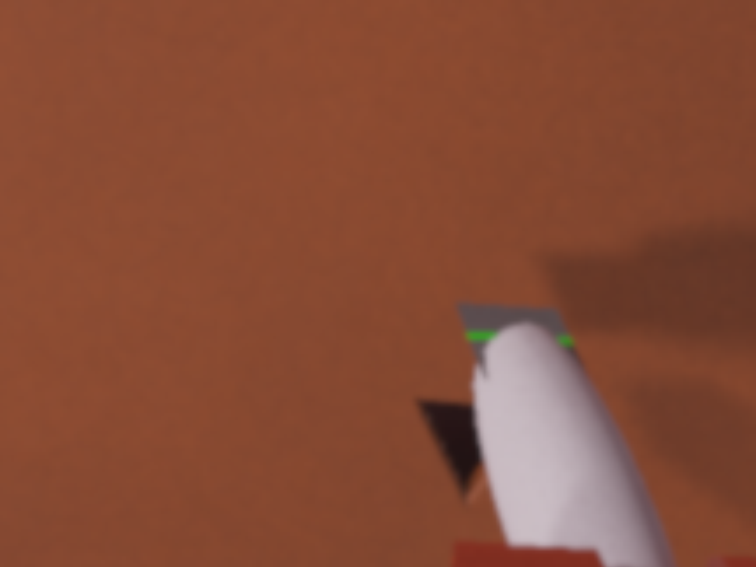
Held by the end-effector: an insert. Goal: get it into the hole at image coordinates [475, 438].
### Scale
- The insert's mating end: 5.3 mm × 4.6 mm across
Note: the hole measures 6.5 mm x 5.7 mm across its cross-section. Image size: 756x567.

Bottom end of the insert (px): [501, 331]
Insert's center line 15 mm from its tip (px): [563, 480]
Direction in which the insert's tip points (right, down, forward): [-0.02, -0.27, 0.96]
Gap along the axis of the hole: 6.3 mm
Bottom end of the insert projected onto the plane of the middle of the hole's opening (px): [482, 281]
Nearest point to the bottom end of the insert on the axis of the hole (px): [493, 494]
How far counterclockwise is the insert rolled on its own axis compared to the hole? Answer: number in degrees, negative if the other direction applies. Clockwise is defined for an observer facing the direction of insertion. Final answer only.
0.0
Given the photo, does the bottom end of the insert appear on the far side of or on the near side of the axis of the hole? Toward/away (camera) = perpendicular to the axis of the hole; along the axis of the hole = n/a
Near side
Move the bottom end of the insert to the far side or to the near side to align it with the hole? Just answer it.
Far side
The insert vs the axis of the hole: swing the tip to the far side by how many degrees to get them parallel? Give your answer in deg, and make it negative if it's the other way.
+2.3
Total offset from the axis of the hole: 9.4 mm
